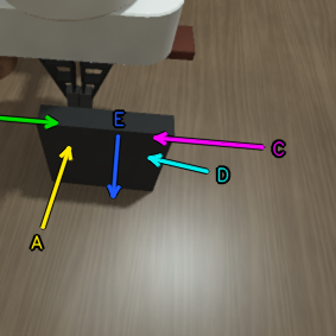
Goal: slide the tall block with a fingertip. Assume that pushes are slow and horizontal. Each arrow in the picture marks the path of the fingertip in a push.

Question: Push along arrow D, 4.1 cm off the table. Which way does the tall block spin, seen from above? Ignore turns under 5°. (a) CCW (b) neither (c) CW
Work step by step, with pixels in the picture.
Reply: The push goes from (206, 171) to (150, 158).
In the picture, it goes mostly left.
The center of mass is at (103, 153). Projected to the push's height, it's at (104, 147).
The push's line passes through the center of mass.
Pushing left, through the center of mass, slides it with almost no turn.
Answer: b
